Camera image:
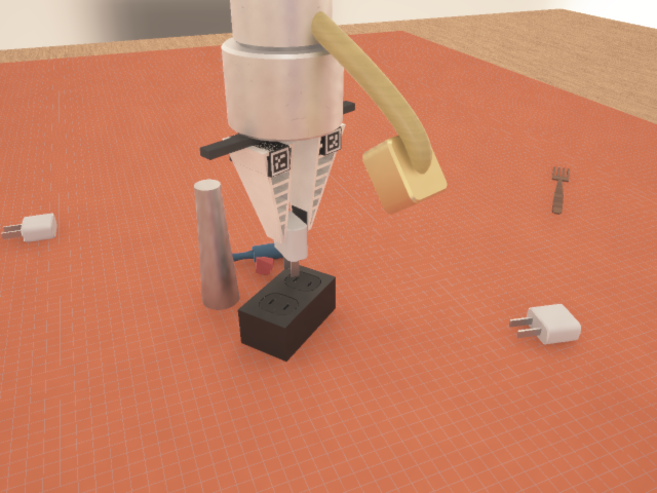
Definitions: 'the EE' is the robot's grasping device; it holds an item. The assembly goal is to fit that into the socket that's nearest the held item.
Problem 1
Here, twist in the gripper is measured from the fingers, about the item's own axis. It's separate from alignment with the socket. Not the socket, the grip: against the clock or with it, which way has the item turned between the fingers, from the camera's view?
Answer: with

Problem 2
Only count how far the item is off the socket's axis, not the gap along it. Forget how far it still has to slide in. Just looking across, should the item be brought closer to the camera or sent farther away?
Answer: closer

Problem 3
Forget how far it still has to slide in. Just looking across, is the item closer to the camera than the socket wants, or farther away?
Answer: farther away

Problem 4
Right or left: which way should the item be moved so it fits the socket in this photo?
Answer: right

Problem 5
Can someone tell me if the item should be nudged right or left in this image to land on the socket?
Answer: It should be nudged right.

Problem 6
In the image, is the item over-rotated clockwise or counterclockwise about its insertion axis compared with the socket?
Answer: clockwise

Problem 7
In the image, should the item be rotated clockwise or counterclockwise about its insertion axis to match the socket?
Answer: counterclockwise
